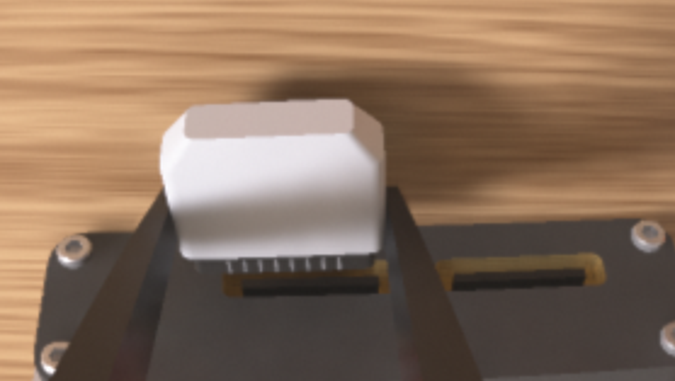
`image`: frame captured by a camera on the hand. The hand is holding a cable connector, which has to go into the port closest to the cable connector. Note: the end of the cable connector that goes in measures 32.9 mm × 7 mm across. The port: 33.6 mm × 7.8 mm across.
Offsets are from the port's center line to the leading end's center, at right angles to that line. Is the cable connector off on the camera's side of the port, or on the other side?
the camera's side
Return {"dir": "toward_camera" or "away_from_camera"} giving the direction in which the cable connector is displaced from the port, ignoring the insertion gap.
{"dir": "toward_camera"}
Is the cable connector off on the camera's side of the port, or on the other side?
the camera's side
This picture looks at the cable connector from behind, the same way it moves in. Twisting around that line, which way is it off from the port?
Clockwise.
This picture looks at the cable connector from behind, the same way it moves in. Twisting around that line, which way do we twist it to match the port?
Counterclockwise.
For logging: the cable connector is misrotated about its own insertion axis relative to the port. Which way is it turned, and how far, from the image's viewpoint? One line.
clockwise 2 degrees
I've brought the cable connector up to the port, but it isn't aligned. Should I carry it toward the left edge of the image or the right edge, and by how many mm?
The right edge, 4.6 mm
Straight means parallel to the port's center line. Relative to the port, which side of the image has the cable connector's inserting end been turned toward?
Right
